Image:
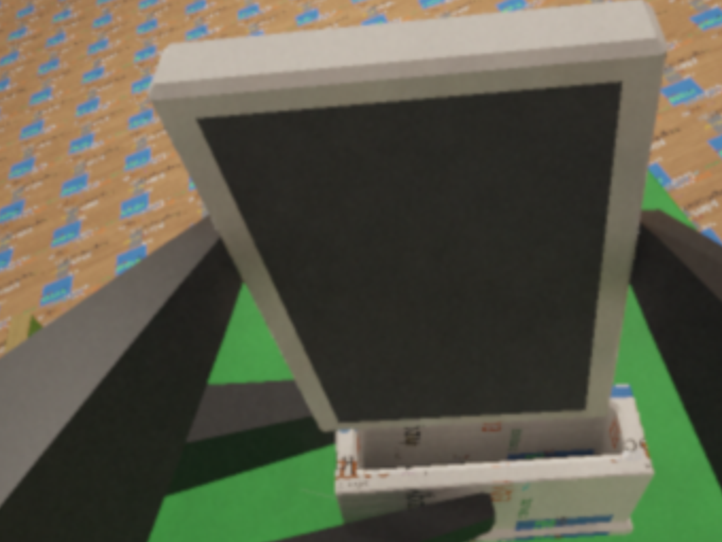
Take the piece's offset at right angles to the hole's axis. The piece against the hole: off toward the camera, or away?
toward the camera
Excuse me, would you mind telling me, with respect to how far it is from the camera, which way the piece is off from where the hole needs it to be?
Too near the camera
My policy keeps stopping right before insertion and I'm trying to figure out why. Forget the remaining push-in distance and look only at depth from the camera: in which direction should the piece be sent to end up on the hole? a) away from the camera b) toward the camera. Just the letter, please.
a
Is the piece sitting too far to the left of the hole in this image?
Yes
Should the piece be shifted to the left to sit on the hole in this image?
No
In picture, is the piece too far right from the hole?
No
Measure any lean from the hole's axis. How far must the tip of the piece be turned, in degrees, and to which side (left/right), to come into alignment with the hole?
5 degrees, left
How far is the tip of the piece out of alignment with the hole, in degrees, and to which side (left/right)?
5 degrees, right
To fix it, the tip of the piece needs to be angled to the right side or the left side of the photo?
It needs to be angled to the left side.
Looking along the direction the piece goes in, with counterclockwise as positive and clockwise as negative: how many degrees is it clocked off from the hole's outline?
-3°
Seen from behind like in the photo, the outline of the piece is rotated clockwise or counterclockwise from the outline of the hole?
clockwise
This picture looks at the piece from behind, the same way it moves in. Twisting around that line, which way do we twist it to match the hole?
Counterclockwise.
